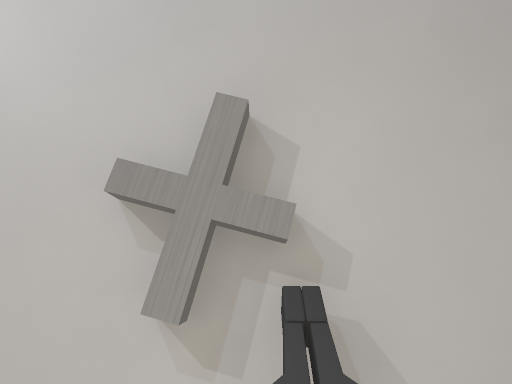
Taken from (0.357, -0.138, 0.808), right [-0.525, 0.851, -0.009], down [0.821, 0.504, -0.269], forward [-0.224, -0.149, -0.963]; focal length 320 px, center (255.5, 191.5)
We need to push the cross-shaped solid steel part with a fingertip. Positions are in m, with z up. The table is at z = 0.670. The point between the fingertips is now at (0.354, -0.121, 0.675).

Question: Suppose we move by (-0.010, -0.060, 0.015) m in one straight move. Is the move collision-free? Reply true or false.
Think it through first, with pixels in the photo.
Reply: Path of the gripper's tip: (299, 299) to (183, 191)
Height above the table: 0.005 m to 0.020 m
After 0.040 m, a finger hits the cross-shaped solid steel part at (207, 232).
Answer: false

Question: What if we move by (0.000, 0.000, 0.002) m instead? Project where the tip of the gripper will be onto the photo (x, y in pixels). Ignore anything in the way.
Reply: (300, 300)

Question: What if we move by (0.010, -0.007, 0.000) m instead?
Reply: (272, 311)
